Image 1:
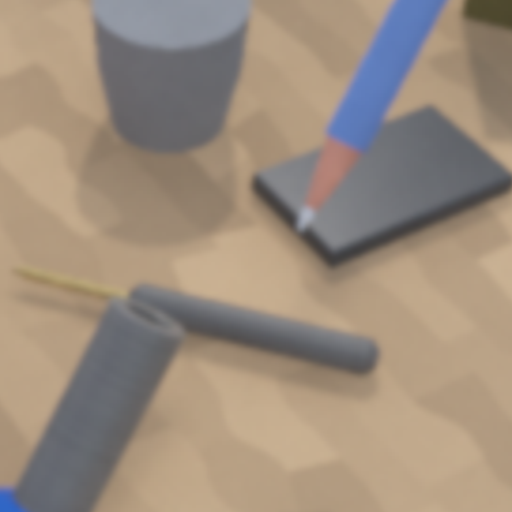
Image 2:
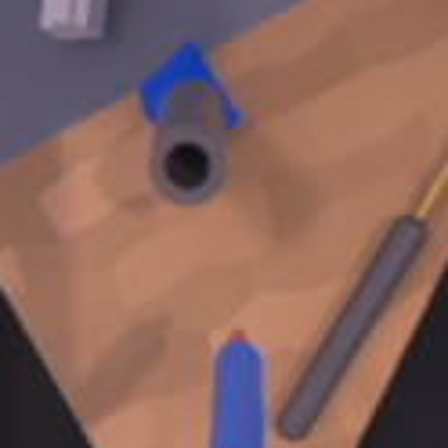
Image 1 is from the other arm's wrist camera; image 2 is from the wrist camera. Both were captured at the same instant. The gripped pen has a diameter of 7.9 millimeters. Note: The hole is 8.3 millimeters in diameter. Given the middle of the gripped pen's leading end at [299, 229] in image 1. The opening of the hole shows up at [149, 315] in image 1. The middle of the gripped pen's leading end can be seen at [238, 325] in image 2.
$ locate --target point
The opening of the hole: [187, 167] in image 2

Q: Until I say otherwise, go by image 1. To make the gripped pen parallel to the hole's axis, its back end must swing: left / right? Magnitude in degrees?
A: 0 deg
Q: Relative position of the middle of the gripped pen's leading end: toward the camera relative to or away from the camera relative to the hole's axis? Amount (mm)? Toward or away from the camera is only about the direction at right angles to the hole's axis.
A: 16.6 mm away
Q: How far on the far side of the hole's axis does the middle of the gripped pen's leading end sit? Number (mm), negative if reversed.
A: 16.6
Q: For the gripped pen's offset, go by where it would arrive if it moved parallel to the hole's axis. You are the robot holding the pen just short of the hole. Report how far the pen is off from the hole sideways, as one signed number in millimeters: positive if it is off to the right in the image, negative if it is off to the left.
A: +15.8 mm
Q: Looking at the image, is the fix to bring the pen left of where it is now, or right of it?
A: The fix is to bring it left.
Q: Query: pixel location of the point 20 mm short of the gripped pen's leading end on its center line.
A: [354, 126]
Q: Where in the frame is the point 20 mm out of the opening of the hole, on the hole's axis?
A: [204, 209]
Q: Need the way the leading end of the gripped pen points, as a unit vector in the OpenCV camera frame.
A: [-0.43, 0.86, 0.26]
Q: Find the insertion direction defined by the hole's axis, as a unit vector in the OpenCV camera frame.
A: [-0.44, 0.86, 0.24]
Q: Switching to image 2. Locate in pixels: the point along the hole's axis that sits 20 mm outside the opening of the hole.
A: [184, 200]
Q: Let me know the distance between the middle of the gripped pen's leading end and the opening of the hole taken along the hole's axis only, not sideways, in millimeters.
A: 22.4
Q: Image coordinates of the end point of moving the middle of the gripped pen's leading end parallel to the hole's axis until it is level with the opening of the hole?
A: [236, 279]
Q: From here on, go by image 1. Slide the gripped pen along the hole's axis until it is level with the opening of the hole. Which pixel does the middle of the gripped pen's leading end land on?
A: [239, 341]
